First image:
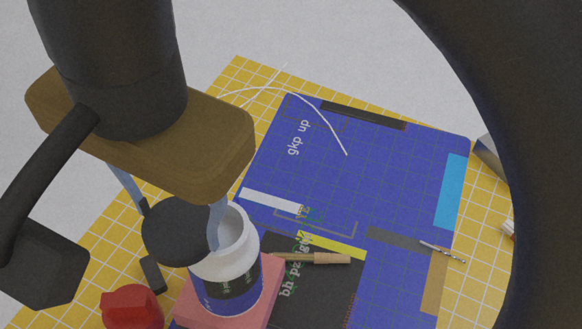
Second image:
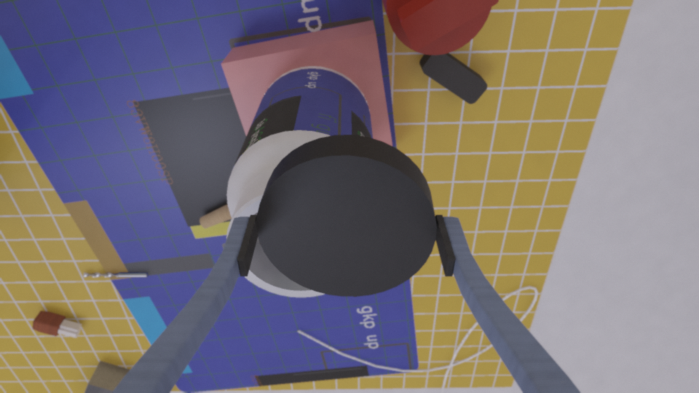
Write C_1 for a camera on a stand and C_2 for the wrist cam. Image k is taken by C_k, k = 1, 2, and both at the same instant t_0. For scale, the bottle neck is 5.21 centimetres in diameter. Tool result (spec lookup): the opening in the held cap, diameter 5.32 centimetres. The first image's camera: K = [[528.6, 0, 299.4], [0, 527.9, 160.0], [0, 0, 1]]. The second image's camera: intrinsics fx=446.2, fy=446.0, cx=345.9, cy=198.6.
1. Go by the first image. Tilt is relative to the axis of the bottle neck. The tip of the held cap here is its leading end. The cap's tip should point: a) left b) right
b
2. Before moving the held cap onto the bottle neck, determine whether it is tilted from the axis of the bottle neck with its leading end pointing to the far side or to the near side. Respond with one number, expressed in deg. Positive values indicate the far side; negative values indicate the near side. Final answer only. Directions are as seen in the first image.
+2
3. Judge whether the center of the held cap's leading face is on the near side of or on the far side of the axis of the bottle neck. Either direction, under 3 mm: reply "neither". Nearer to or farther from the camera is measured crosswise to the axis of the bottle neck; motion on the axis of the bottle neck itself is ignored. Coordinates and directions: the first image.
neither
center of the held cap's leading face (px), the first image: (181, 234)
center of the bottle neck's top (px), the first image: (216, 226)
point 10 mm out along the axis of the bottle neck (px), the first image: (215, 219)
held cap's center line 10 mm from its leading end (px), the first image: (179, 228)
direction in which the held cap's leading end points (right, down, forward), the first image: [-0.07, 0.58, 0.81]
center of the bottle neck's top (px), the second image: (297, 249)
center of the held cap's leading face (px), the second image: (347, 209)
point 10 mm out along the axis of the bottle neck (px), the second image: (294, 268)
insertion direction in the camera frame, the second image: [0.00, -0.56, 0.83]
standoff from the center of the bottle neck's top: 3.9 mm
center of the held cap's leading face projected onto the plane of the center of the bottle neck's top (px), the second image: (347, 202)
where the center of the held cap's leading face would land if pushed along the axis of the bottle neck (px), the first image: (181, 237)
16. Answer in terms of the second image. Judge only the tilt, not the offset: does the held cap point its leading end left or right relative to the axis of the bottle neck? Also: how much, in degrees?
right, 3°
